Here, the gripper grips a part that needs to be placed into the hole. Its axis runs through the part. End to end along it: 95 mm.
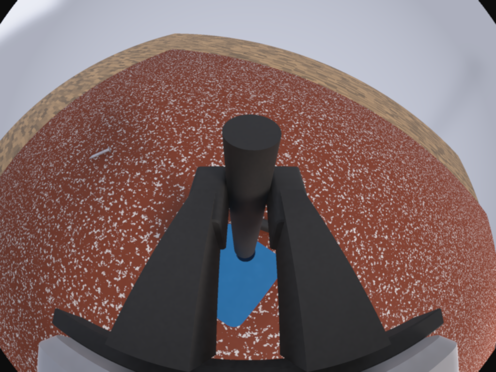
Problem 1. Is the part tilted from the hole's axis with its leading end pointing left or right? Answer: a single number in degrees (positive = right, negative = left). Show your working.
Leading end at (244, 248)
50 mm back along its center line: (246, 215)
If it were straight, that would be at (242, 238)
The difference has a component of 4.0 px right
At about 2.35 px/mm, that's 4.0 / 2.35 = 1.7 mm
Its back end leans asin(1.7 / 50) = 2° that way, so its leading end points left
Final answer: -2
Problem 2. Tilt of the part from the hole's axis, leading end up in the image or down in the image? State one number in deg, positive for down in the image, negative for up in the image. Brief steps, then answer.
Leading end at (244, 248)
50 mm back along its center line: (246, 215)
If it were straight, that would be at (242, 238)
The difference has a component of 23.1 px up in the image
At about 2.29 px/mm, that's 23.1 / 2.29 = 10.1 mm
Its back end leans asin(10.1 / 50) = 12° that way, so its leading end points down in the image
Final answer: 12
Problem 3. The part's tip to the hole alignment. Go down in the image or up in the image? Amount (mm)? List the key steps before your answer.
Leading end at (244, 248), hole at (245, 252)
Gap along the axis ≈ 32.4 mm
Pushed straight in, it lands at (245, 251)
Its miss has a component of 1.1 px up in the image
Scale that way ≈ 1.15 px/mm
Offset = 1.1 / 1.15 = 1.0 mm
Final answer: 1.0 mm down
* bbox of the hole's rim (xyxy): [235, 242, 255, 261]
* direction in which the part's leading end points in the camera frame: [-0.03, 0.58, 0.81]
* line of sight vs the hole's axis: 3°
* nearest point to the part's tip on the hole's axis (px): (244, 249)
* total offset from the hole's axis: 1.0 mm
